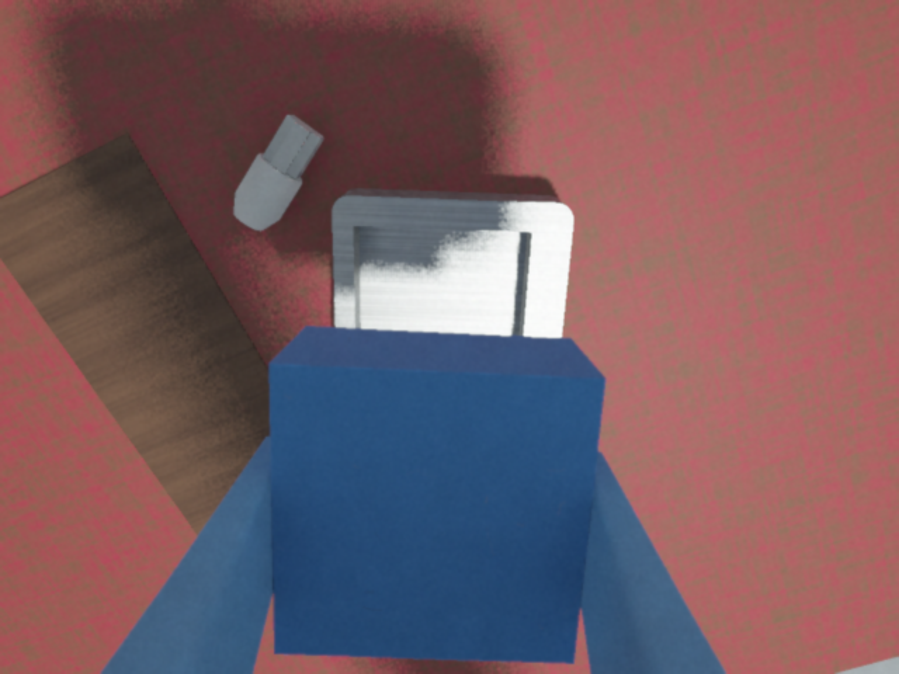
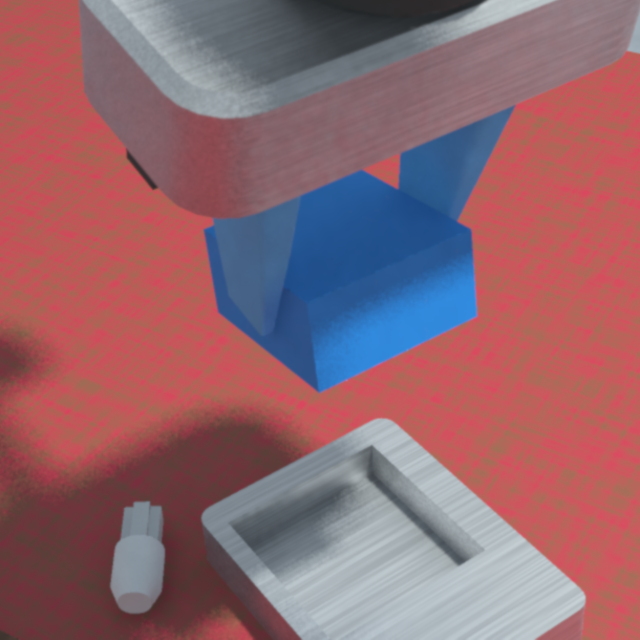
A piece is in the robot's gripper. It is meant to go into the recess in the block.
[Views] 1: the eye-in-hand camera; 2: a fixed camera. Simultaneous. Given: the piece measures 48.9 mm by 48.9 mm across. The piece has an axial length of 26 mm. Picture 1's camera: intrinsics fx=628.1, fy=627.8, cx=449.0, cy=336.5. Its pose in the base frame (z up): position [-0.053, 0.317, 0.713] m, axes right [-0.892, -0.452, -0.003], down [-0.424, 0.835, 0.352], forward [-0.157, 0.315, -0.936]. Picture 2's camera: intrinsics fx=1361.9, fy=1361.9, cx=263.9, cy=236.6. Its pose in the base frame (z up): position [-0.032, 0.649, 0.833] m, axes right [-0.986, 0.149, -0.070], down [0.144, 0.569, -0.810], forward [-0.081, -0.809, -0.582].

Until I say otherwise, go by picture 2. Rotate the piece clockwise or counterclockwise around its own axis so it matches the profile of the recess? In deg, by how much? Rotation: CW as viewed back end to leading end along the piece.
1° counterclockwise
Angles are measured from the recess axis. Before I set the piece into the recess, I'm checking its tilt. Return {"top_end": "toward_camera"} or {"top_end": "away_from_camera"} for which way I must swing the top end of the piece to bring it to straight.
{"top_end": "toward_camera"}
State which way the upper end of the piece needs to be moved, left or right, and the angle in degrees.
Right, 4 degrees
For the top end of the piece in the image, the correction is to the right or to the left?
right
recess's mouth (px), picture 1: (440, 314)
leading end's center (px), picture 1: (433, 454)
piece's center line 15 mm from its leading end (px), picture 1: (432, 490)
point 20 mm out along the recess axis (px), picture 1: (439, 335)
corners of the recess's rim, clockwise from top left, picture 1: (353, 225), (532, 232), (519, 394), (356, 388)
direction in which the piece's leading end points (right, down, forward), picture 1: [-0.01, -0.23, 0.97]
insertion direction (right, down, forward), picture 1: [0.00, -0.35, 0.94]
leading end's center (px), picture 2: (344, 314)
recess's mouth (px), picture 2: (354, 536)
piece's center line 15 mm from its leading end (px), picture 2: (338, 265)
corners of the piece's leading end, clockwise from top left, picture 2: (218, 313), (365, 247), (477, 317), (319, 393)
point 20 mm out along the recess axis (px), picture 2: (351, 489)
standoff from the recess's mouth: 85.1 mm
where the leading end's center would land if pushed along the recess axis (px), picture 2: (354, 536)
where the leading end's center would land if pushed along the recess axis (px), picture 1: (440, 314)
